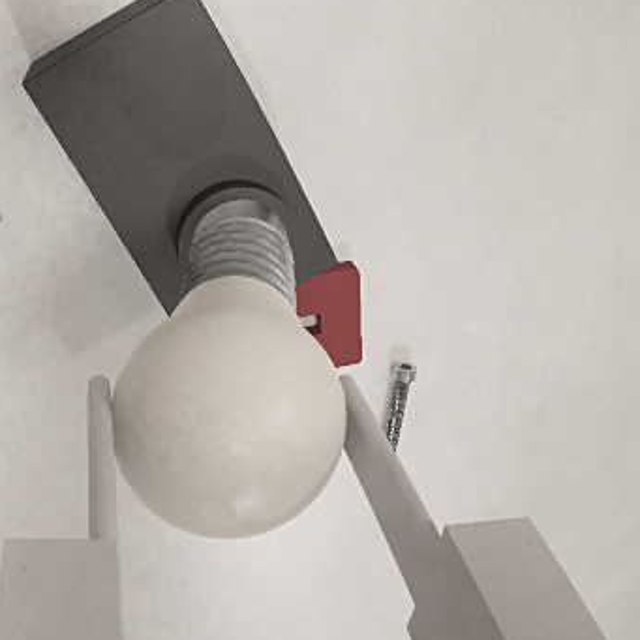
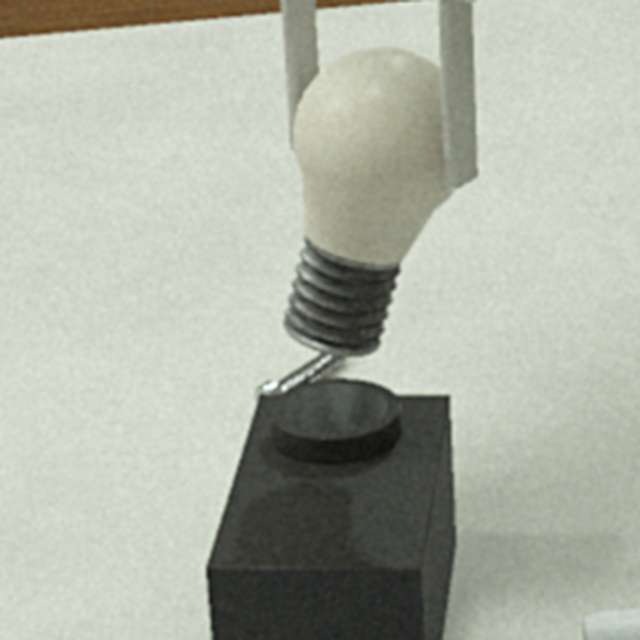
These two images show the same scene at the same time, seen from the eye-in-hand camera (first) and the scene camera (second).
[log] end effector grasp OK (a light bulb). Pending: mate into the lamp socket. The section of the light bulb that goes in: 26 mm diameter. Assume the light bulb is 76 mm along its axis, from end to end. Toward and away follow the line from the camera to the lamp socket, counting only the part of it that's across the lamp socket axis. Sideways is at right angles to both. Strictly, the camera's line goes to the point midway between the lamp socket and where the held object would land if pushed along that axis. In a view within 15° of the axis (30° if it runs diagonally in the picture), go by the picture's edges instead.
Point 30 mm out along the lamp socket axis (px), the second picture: (328, 300)
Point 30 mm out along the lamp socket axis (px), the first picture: (263, 293)
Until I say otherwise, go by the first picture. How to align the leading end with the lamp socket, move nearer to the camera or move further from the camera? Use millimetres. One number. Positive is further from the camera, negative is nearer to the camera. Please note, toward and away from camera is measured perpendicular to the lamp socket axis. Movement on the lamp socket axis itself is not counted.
7.4
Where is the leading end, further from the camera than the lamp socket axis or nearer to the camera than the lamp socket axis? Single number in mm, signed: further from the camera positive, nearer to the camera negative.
-7.4
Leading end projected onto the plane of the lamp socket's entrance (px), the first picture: (223, 227)
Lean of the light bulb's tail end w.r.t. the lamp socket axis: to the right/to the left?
Left
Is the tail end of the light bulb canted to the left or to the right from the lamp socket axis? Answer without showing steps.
Left
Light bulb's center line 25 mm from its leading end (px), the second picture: (354, 245)
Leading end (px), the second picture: (330, 336)
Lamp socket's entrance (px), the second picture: (334, 407)
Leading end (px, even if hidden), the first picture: (240, 260)
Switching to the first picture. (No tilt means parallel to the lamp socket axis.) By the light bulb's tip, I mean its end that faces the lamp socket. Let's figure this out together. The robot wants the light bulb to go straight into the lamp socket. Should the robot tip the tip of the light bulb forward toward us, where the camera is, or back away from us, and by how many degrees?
Back away from us, 4.5 degrees.
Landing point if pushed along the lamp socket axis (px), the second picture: (335, 421)
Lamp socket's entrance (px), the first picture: (240, 247)
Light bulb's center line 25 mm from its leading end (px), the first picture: (236, 324)
